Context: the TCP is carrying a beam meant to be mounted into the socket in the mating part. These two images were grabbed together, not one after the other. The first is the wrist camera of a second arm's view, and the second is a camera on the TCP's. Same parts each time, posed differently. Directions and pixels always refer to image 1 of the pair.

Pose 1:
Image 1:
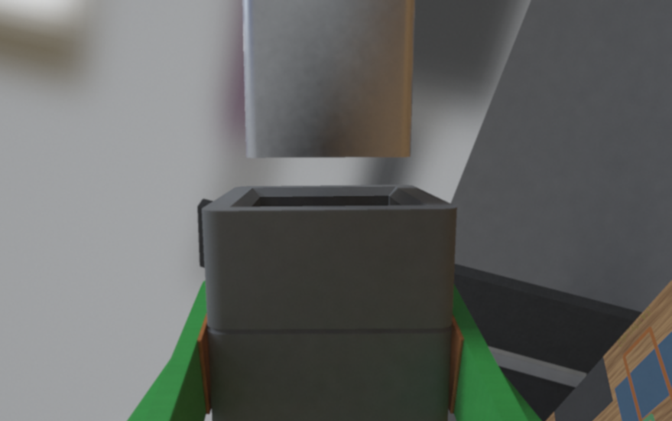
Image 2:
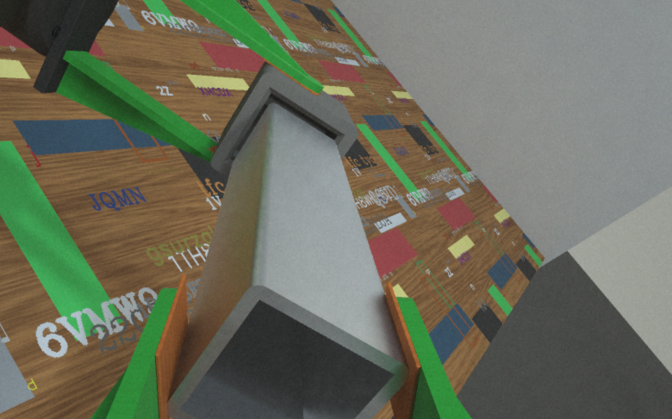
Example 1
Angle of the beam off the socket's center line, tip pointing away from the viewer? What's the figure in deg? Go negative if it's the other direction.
0
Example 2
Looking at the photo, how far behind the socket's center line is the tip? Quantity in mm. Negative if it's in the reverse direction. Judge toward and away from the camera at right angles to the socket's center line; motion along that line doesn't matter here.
0.2

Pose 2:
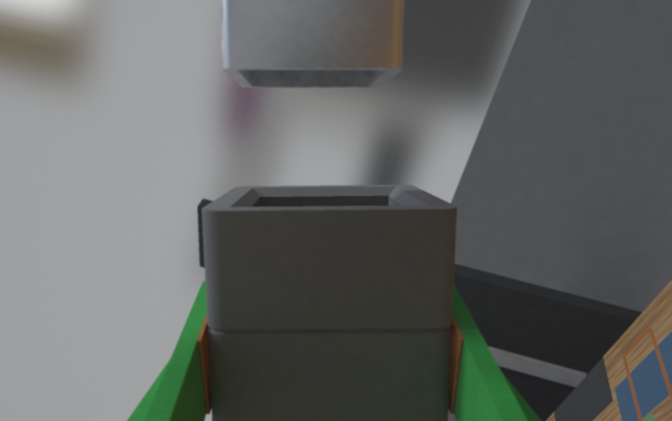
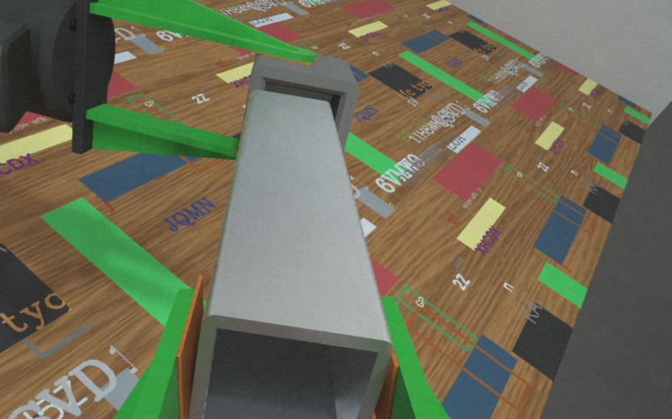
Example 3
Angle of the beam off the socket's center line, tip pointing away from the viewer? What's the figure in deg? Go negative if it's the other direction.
-1
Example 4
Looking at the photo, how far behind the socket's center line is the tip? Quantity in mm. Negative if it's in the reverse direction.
-5.4

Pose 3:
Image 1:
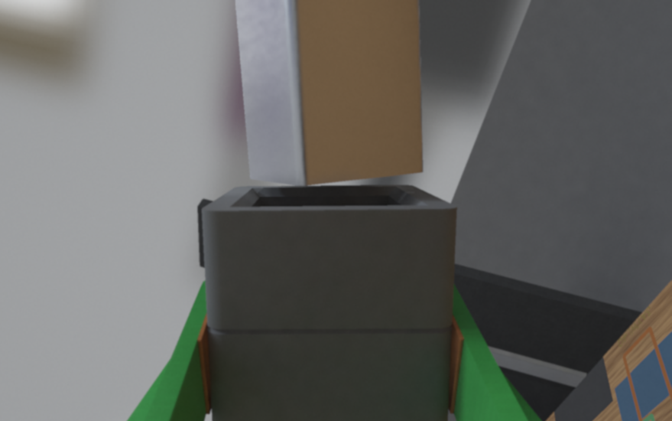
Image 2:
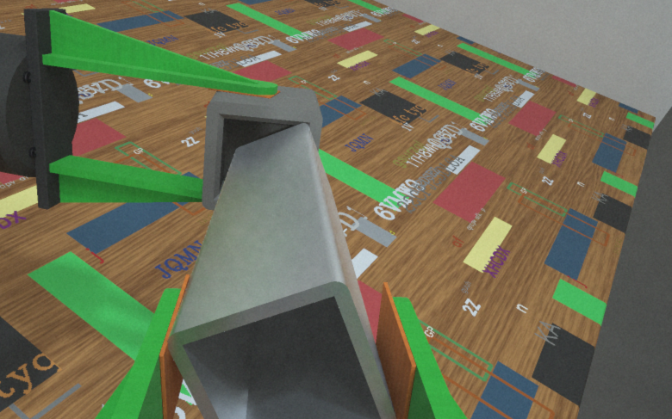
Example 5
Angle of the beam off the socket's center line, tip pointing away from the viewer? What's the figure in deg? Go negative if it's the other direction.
0
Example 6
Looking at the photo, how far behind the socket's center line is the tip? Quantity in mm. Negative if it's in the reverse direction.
9.4

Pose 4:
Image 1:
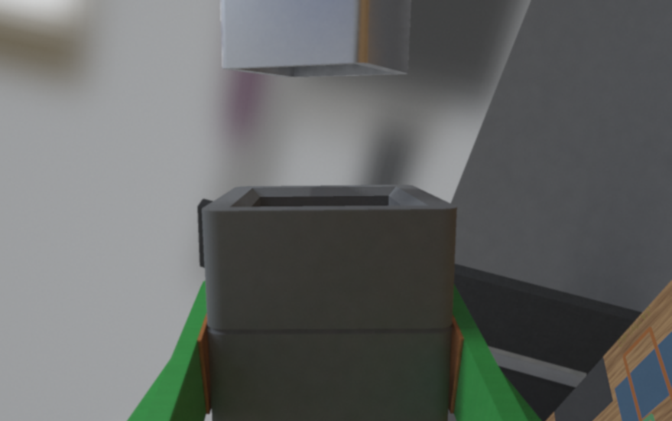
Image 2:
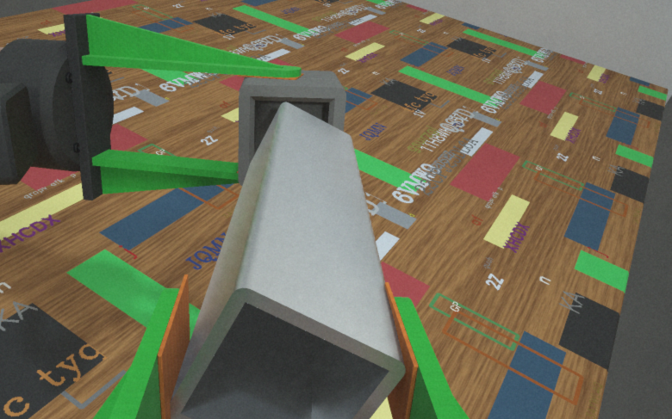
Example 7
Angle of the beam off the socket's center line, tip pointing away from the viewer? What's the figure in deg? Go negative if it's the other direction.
3
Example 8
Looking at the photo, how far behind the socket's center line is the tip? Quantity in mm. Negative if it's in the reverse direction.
3.1

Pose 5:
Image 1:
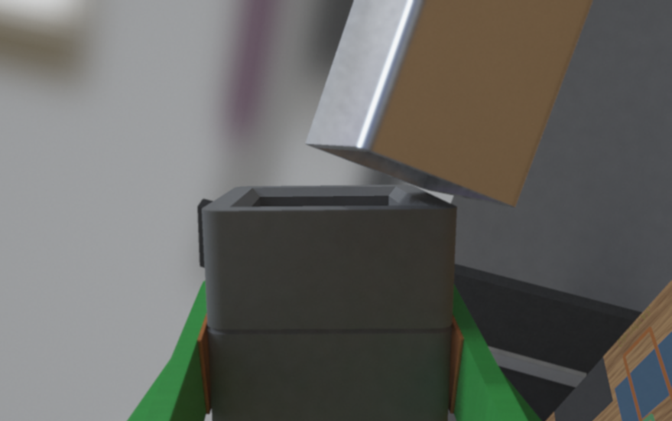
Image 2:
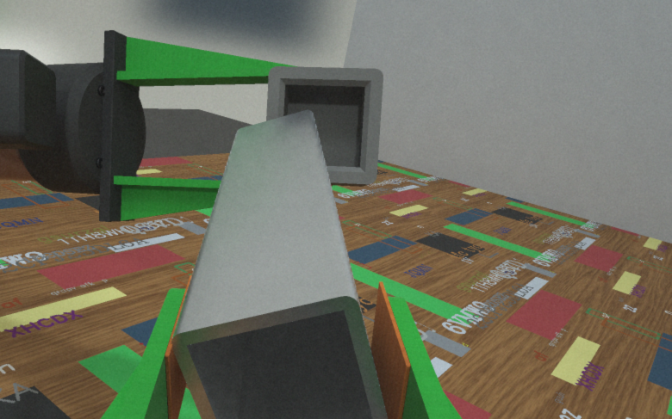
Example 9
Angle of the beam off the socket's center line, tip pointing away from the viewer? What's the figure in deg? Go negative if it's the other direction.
-8
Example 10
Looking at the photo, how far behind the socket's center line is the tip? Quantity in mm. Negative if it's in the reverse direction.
-12.7
